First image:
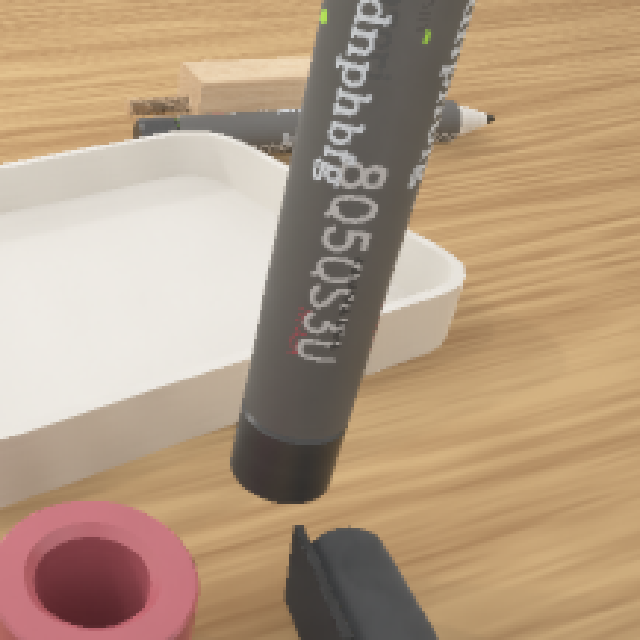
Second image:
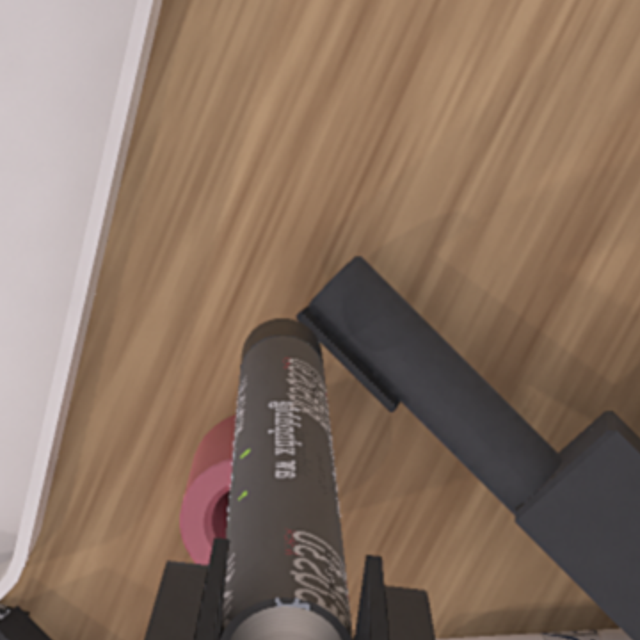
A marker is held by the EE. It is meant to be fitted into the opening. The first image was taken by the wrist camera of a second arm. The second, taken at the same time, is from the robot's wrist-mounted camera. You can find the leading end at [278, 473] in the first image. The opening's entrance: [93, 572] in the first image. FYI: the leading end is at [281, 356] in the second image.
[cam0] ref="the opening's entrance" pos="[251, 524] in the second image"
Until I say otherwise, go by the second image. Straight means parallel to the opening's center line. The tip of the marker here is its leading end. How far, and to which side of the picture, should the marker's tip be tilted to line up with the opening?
2° to the right
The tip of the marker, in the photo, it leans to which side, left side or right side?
left
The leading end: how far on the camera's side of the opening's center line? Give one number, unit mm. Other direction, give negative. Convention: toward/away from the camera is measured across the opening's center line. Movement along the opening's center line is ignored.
32
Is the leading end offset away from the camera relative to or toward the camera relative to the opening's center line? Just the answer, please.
Toward
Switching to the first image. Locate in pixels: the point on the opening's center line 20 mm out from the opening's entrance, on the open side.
[98, 450]
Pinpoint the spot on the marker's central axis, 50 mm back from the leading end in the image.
[363, 135]
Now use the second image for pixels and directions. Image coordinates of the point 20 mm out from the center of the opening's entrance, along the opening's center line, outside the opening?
[244, 570]
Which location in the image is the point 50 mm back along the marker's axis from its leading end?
[283, 456]
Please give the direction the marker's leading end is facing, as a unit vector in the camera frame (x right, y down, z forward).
[0.06, -0.38, 0.92]
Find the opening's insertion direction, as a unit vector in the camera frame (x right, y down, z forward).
[0.10, -0.38, 0.92]
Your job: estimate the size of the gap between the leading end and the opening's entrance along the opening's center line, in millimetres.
0 mm
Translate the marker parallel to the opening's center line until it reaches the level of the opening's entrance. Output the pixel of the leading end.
[281, 355]
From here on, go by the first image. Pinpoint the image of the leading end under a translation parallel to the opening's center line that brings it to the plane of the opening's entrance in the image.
[278, 475]
